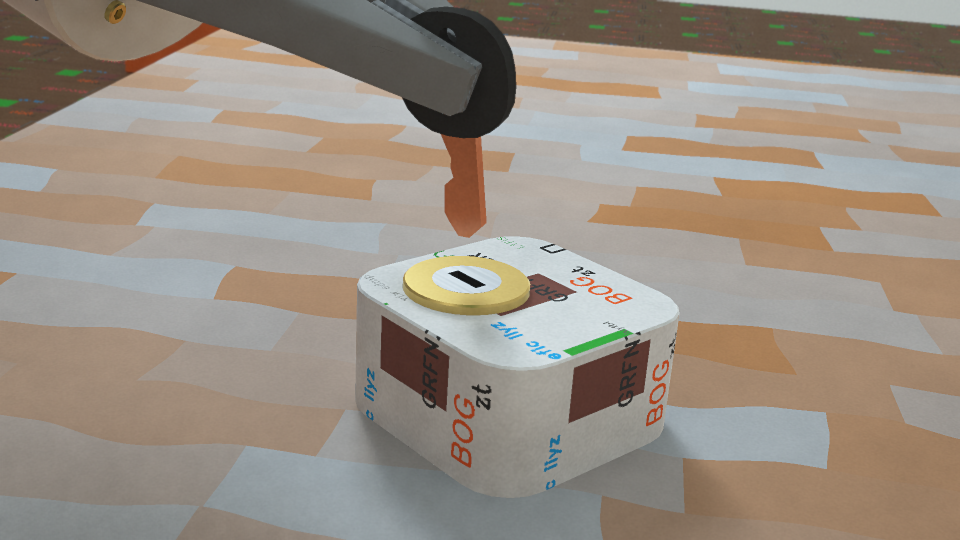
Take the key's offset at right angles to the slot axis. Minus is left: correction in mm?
0.6 mm
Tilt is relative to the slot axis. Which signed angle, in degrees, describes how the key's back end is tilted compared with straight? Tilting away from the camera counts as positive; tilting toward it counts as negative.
-6°
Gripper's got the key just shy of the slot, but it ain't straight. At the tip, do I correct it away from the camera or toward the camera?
Toward
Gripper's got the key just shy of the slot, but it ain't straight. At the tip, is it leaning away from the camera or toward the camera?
Away
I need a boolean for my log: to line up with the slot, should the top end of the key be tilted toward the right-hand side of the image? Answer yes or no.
yes
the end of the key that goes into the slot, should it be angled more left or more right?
left
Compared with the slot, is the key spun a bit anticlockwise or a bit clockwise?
anticlockwise
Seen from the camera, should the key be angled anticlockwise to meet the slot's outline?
No
